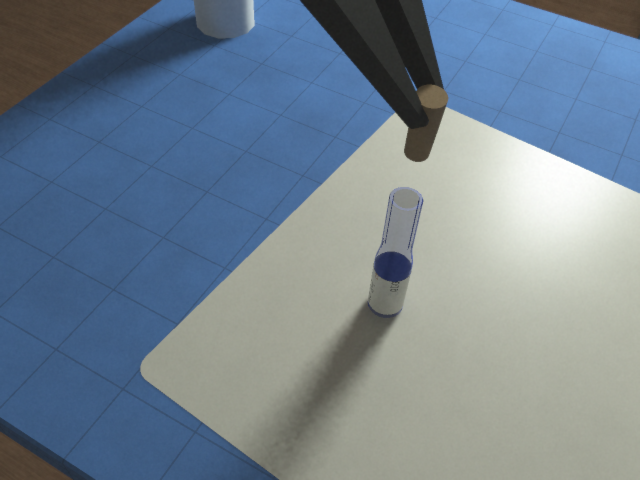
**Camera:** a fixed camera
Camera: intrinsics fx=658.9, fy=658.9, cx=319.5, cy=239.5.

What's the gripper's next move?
Swing the held bung's rear end 2.5° left and 6.4° to the far side, pivoting on its tip. Shift the held bung 0.5 mm left and 0.6 mm to the far side. Then slide it straight in.
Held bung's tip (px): [416, 152]
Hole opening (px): [406, 198]
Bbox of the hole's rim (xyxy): [393, 189, 419, 208]
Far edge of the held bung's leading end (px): [418, 142]
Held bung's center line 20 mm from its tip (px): [424, 124]
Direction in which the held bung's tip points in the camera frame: [-0.05, 0.54, 0.84]
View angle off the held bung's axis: 42.1°
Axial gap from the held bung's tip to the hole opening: 34.2 mm
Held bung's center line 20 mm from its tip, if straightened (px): [423, 120]
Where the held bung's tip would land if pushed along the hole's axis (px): [407, 199]
